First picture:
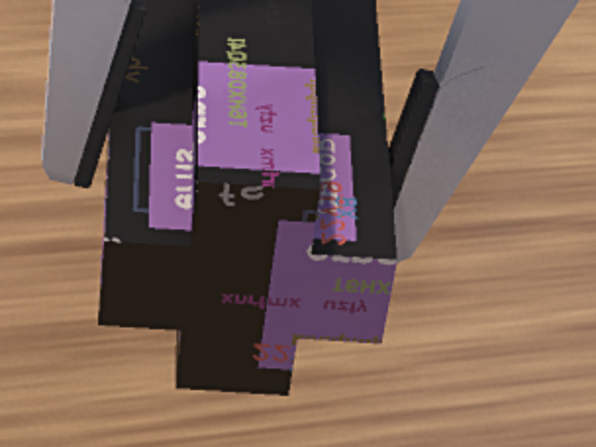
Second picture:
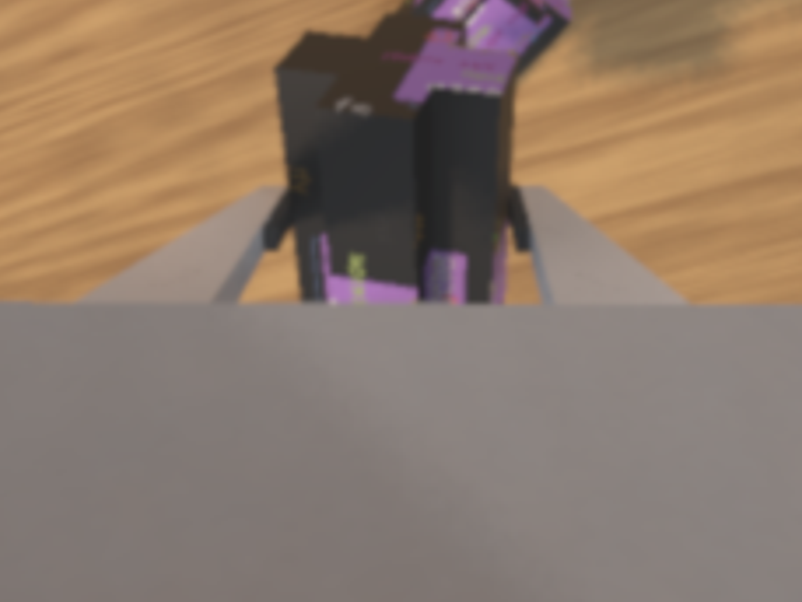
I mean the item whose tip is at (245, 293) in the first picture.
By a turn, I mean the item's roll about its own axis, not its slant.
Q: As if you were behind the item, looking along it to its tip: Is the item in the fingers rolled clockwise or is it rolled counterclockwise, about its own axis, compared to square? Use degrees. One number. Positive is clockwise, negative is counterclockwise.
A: 13
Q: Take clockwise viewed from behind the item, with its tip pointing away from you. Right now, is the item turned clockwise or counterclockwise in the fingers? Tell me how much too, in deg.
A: clockwise, 13°
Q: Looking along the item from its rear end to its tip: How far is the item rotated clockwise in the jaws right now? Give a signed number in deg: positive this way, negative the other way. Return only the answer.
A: 13
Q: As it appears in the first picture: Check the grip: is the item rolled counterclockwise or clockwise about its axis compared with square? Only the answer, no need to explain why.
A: counterclockwise
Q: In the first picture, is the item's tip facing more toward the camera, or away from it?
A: toward
